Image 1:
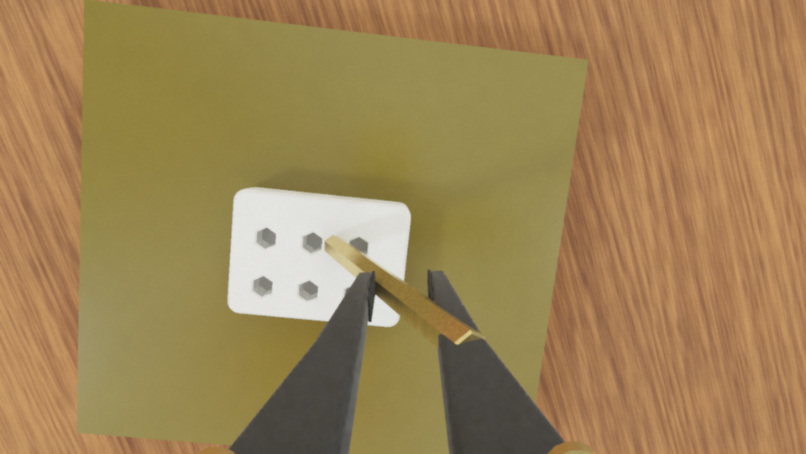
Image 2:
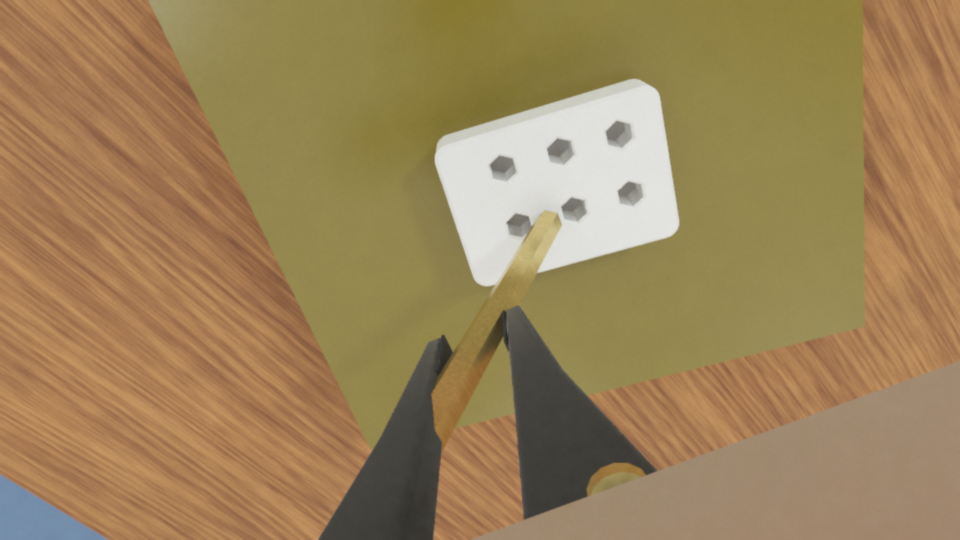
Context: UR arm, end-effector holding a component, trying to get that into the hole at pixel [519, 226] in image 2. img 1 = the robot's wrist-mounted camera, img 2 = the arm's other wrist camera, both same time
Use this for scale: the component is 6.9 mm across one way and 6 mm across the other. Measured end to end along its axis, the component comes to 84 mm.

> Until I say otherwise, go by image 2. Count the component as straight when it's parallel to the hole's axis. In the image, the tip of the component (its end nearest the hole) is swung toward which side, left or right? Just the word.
right
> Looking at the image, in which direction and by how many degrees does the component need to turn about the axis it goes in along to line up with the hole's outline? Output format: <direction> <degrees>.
clockwise 7
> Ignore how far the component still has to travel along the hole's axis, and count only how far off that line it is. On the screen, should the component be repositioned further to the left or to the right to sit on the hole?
It should be repositioned further to the left.
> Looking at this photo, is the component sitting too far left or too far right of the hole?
It's sitting too far right.
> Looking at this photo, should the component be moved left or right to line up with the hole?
It should be moved left.
